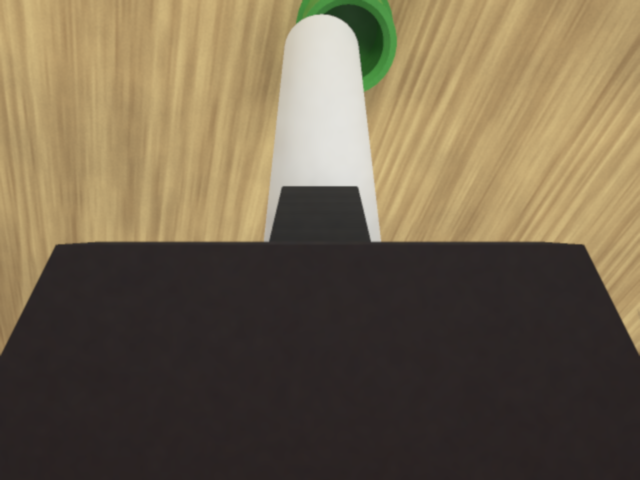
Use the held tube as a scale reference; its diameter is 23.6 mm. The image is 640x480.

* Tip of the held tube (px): [321, 52]
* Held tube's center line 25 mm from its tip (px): [321, 95]
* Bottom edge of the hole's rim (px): [346, 83]
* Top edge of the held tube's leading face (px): [321, 14]
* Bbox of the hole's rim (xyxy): [310, 5, 384, 83]
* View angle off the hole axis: 13 degrees

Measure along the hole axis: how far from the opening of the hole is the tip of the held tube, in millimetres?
Can't tell exactly when looking along the axis: about 0 to 17 mm. A side view would help.
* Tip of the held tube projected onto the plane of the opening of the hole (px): [321, 48]

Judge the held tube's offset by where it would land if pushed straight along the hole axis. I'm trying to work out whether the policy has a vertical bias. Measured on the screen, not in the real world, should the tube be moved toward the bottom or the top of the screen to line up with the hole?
Top

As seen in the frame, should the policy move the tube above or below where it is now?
Above

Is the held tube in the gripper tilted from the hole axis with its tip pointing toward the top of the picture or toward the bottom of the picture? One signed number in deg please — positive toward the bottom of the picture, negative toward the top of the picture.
-14

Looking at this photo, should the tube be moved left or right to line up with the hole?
It should be moved right.

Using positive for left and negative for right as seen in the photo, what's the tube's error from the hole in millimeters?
+8 mm
